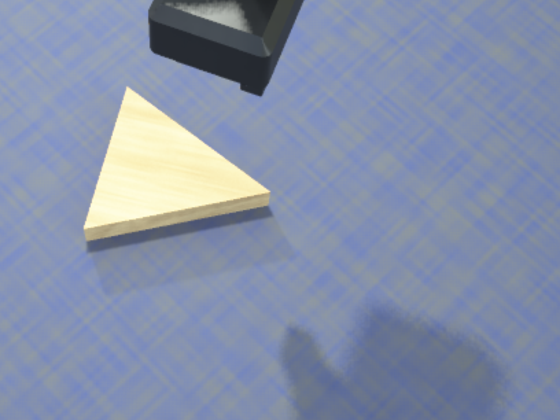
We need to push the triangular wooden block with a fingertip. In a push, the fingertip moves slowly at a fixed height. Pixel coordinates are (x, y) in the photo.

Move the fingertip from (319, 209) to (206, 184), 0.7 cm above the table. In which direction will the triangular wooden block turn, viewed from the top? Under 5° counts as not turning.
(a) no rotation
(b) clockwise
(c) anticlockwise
a

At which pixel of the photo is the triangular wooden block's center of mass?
(160, 174)

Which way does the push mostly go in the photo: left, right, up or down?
left
